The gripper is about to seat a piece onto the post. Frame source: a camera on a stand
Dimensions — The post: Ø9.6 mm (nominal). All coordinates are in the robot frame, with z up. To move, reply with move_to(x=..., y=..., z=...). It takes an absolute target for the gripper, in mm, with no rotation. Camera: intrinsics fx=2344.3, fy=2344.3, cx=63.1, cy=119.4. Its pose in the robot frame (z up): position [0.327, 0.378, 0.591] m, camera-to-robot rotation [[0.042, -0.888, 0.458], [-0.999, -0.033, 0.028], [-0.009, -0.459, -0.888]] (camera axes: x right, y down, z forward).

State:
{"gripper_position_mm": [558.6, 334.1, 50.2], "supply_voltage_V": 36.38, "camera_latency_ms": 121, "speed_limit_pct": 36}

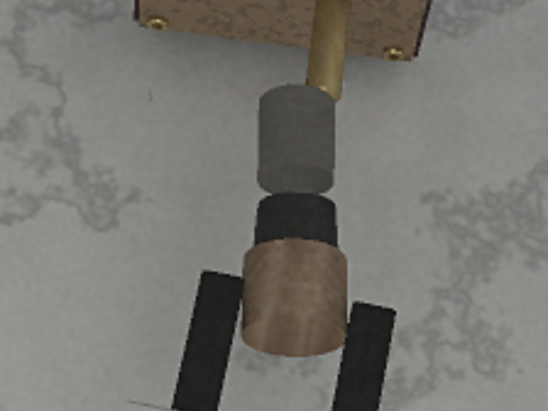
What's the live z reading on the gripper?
50.2
